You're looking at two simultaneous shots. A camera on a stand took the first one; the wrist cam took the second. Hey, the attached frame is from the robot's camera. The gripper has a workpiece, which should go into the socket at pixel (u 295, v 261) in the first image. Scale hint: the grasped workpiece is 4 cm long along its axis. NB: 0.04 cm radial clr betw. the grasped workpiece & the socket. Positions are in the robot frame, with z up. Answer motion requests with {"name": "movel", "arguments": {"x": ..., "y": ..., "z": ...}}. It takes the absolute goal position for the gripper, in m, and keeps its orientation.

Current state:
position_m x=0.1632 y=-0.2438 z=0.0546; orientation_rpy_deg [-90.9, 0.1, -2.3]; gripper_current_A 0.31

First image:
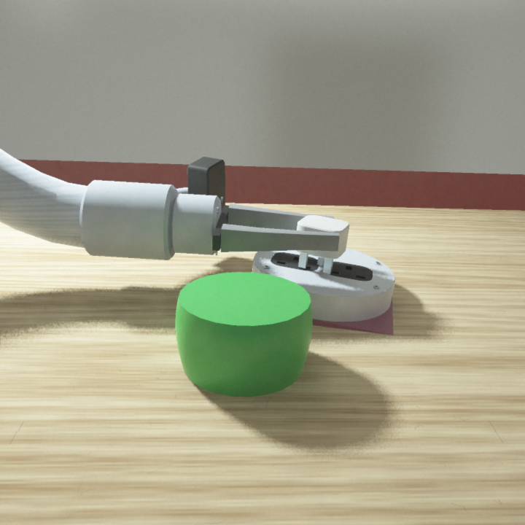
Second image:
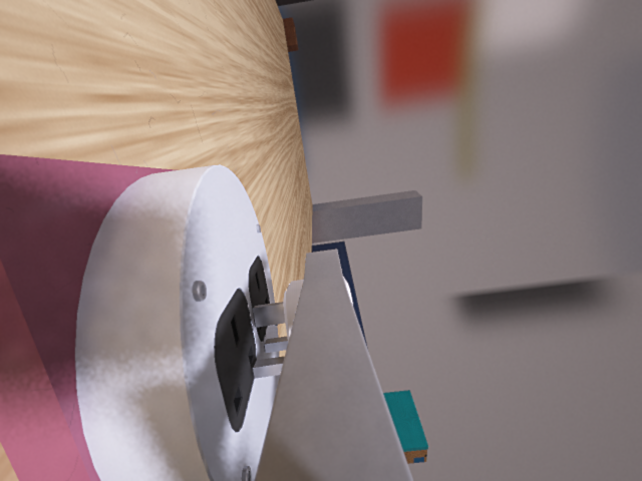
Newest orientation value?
[-90.9, 0.1, -2.3]
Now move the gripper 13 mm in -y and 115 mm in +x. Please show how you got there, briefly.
Now at x=0.1632 y=-0.2438 z=0.0546
Move by x=0.1150 y=-0.0130 z=0.0000
x: 0.1632 + 0.1150 = 0.2782
y: -0.2438 - 0.0130 = -0.2568
z: 0.0546 + 0.0000 = 0.0546
So: {"name": "movel", "arguments": {"x": 0.2782, "y": -0.2568, "z": 0.0546}}
